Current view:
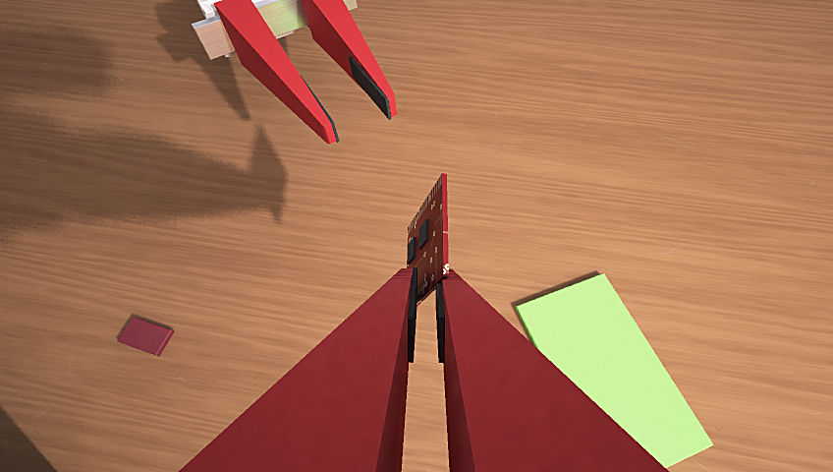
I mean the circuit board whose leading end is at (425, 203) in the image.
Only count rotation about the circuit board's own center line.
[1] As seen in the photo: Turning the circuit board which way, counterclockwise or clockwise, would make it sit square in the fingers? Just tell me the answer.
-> Counterclockwise
